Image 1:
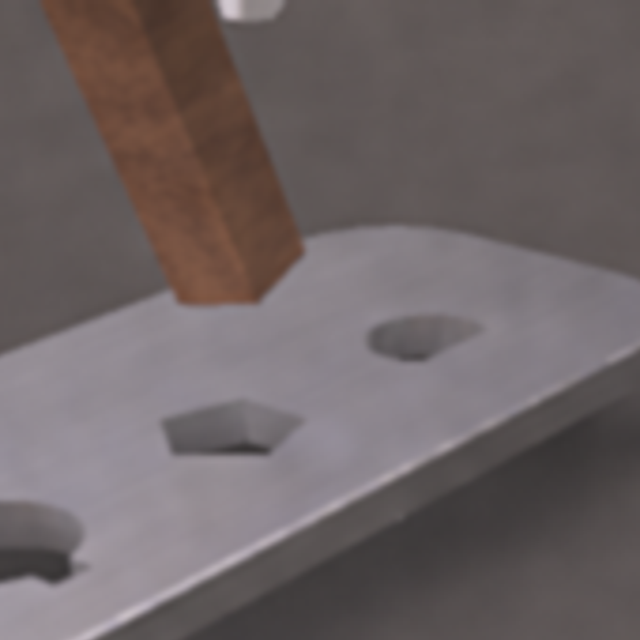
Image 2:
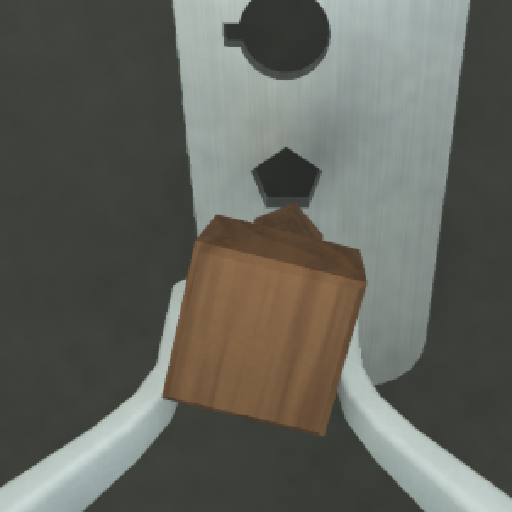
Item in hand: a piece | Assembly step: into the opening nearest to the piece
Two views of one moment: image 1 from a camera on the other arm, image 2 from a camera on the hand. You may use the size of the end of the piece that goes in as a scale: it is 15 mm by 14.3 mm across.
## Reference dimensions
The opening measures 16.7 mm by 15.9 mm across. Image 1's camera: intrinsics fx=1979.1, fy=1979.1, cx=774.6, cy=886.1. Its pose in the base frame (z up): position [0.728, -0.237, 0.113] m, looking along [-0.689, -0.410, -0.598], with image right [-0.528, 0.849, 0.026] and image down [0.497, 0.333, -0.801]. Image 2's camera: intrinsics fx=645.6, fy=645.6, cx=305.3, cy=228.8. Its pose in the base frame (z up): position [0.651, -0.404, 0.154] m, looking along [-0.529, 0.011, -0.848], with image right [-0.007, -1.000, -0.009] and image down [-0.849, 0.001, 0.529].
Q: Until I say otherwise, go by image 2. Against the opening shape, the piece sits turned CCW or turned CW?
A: CW

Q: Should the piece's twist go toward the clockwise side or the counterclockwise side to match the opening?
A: counterclockwise
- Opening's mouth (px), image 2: [286, 181]

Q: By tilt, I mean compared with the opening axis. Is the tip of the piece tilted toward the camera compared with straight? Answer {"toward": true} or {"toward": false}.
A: {"toward": false}

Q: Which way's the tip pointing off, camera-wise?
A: Away from the camera.
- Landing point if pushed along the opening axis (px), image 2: [289, 199]
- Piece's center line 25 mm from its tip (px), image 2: [279, 268]
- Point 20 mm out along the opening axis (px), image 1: [204, 253]
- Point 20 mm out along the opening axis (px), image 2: [283, 225]

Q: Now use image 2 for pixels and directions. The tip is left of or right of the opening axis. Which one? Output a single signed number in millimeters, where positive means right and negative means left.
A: 0.9

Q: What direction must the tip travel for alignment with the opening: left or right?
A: Left
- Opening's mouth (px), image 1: [230, 429]
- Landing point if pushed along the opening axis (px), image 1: [258, 413]
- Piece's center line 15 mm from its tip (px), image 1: [188, 152]
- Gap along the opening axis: 16.3 mm
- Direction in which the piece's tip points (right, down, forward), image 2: [0.03, -0.22, 0.97]
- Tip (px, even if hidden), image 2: [286, 236]

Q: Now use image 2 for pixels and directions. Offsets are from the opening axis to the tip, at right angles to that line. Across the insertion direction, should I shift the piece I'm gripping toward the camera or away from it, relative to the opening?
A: I should shift it toward the camera.
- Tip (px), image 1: [238, 273]

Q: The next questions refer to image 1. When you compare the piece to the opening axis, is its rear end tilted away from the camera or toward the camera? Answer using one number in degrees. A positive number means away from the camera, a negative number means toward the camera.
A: -14

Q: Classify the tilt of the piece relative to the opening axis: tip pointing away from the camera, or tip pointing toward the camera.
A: Away

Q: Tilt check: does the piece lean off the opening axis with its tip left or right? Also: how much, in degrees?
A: Right, 13 degrees
